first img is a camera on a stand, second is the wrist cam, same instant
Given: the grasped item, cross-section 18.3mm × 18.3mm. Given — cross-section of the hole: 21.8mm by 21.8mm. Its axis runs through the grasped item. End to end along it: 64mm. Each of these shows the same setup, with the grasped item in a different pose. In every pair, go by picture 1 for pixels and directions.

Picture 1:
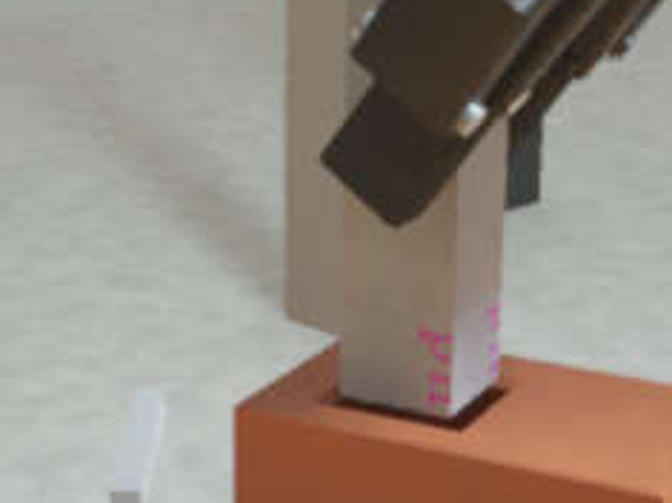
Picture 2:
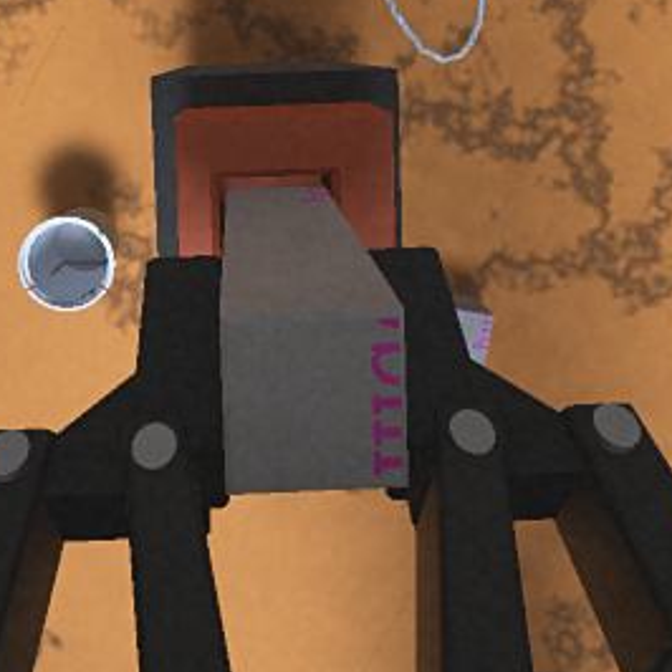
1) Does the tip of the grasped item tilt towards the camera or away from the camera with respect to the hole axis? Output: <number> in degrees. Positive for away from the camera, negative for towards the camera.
0.0
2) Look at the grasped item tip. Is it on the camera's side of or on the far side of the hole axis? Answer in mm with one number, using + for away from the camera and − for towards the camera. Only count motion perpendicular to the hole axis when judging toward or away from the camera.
0.0
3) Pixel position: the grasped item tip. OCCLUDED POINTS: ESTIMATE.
(419, 390)
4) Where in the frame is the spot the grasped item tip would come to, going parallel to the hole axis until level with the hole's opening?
(419, 390)

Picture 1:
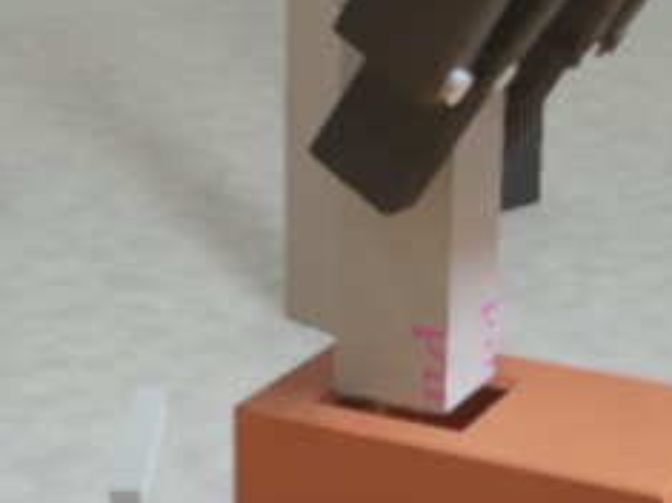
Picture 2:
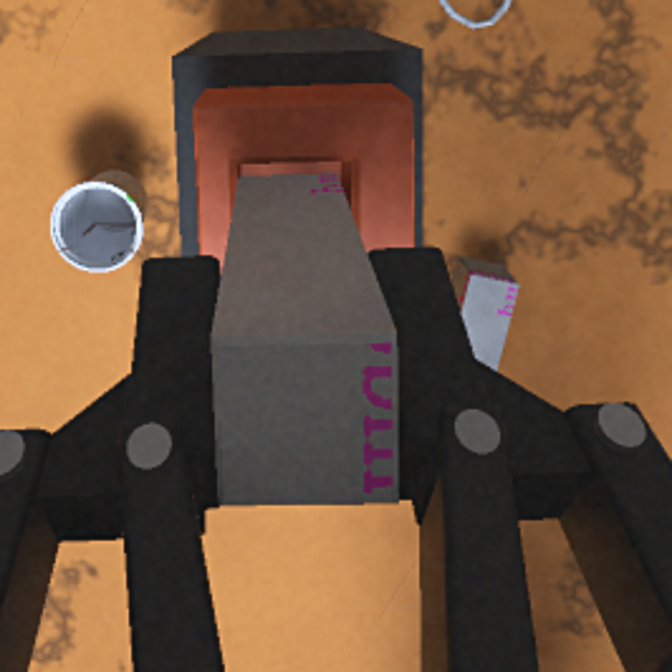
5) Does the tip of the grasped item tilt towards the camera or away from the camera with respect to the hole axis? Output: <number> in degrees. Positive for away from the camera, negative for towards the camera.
0.0
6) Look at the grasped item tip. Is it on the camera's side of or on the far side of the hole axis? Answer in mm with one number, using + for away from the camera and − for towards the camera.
-1.0
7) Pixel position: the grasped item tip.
(414, 386)
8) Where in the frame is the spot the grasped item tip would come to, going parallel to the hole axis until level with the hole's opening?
(414, 393)

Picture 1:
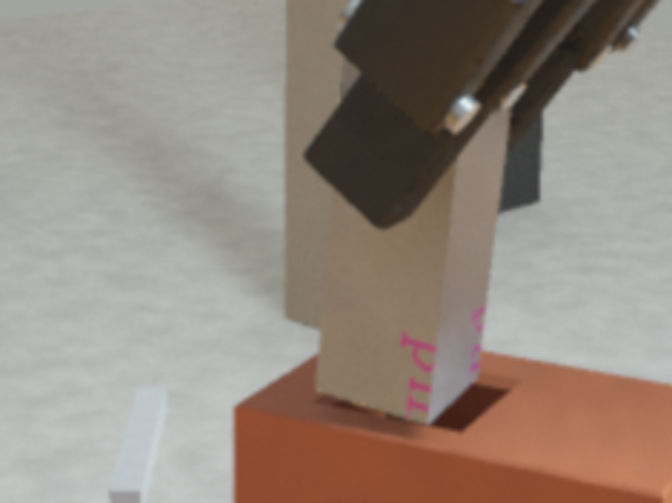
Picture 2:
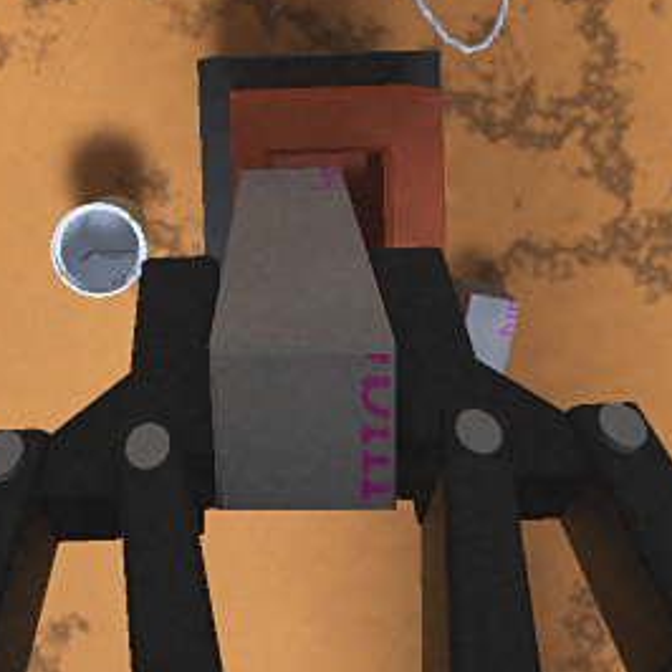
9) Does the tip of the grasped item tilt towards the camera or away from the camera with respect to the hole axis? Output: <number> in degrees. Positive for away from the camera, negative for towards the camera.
5.9
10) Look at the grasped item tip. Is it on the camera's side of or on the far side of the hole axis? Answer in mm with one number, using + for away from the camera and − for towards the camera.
-6.9
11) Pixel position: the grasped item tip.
(397, 387)
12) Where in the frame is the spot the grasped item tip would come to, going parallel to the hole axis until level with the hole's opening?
(396, 406)
